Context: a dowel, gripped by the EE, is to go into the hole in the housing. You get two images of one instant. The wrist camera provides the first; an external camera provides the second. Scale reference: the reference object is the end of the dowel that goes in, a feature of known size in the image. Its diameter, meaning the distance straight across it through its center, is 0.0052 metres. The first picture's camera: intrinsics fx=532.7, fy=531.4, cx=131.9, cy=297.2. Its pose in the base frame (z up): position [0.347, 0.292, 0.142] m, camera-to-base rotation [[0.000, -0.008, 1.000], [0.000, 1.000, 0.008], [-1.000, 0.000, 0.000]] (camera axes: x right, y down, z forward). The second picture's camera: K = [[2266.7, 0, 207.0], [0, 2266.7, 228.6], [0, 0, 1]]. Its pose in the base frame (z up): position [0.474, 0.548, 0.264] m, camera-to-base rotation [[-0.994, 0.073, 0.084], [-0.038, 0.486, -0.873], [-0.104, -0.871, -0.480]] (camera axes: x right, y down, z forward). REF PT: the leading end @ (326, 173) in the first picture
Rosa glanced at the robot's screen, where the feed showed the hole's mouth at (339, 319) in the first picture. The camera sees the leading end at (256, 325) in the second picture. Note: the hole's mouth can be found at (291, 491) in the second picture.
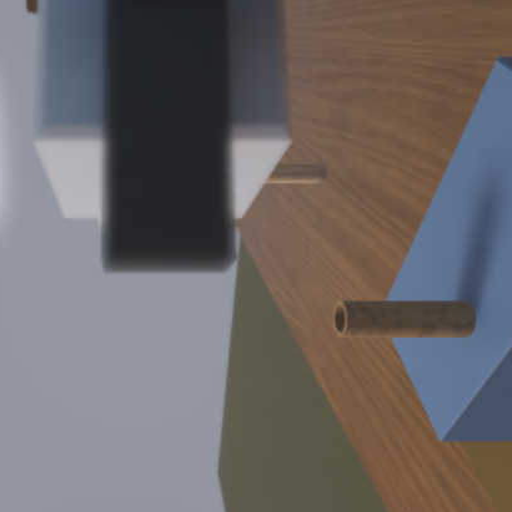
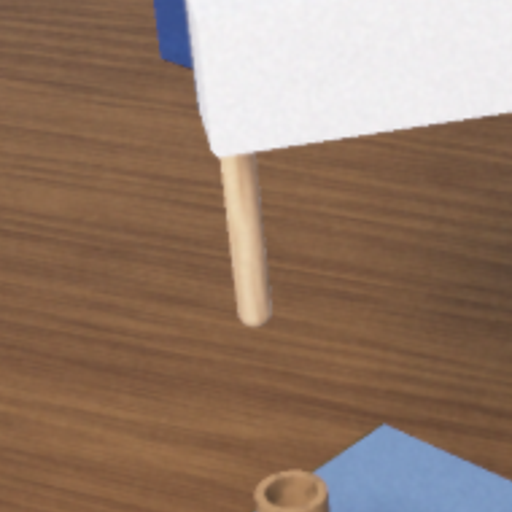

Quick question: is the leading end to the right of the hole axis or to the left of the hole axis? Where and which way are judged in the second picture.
left
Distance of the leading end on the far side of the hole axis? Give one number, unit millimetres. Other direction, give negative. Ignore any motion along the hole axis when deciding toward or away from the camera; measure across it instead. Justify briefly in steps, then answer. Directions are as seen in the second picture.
The second picture: leading end at (256, 325), hole at (291, 491)
The first picture: leading end at (326, 173), hole at (339, 319)
Let g be the gap along the axis, d the offset away from the second picture's camera, and s the offset to the right in the second picture
s ≈ -2.3 mm
In the second picture it looks 25.1 mm out along the axis: 0.81 g + 0.58 d = 25.1
In the first picture it looks -40.5 mm across the axis (down is positive): -1.0 d - 0.02 s = -40.5
Solving: g = 2.0 mm, d = 40.5 mm
Answer: +40.5
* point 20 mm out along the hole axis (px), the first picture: (265, 319)
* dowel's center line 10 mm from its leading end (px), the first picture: (290, 173)
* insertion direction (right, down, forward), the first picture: [1.00, 0.00, 0.00]
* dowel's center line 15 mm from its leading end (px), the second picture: (247, 237)
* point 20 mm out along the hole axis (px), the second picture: (277, 366)
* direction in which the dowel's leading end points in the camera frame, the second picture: [0.10, 0.87, 0.48]
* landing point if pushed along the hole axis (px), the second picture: (257, 336)
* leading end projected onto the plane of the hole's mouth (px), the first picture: (333, 173)
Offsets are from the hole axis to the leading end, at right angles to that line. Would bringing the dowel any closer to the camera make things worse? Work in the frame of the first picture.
No
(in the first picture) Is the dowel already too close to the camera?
No
